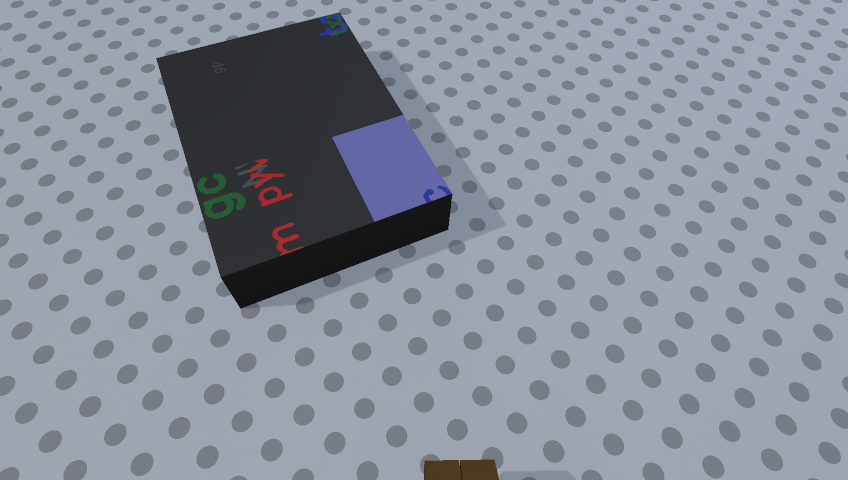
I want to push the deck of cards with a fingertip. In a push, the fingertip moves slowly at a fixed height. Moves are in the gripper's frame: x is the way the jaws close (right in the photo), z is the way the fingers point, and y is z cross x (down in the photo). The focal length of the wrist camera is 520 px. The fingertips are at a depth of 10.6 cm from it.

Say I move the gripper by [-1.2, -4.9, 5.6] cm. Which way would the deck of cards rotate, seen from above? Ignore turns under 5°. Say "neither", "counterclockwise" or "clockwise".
counterclockwise
